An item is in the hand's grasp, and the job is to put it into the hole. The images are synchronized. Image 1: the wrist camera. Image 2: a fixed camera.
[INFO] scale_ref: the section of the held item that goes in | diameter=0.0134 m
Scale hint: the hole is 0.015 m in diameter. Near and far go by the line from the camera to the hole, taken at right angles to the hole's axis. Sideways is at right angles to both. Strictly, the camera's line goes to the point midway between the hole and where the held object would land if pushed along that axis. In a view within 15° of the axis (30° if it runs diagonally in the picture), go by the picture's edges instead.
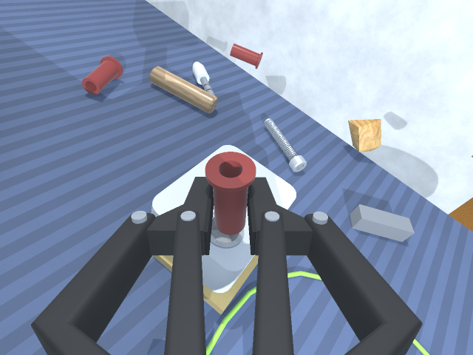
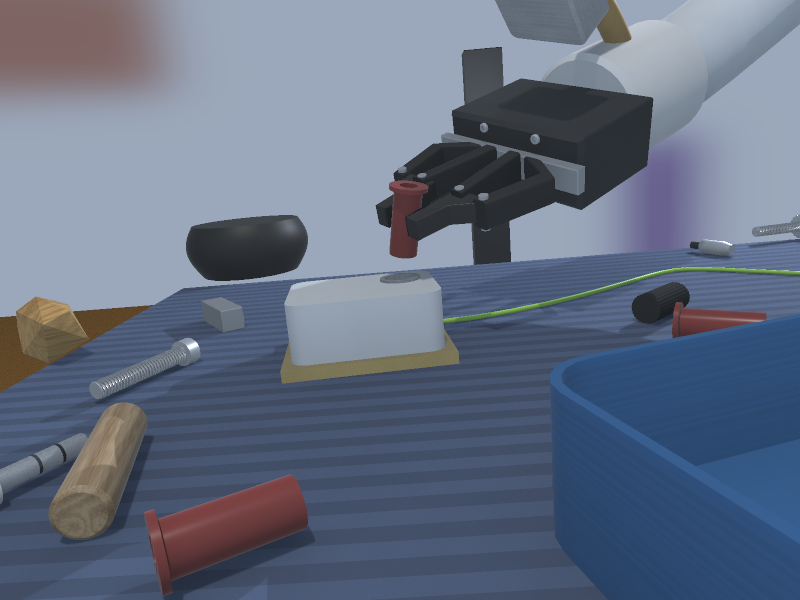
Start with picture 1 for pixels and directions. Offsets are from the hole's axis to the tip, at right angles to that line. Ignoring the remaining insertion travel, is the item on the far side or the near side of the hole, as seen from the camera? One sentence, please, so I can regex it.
It is on the near side.

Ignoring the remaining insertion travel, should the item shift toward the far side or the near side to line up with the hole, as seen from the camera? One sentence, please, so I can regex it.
It should shift toward the far side.

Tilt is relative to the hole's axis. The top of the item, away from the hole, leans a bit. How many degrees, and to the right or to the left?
13.9° to the left
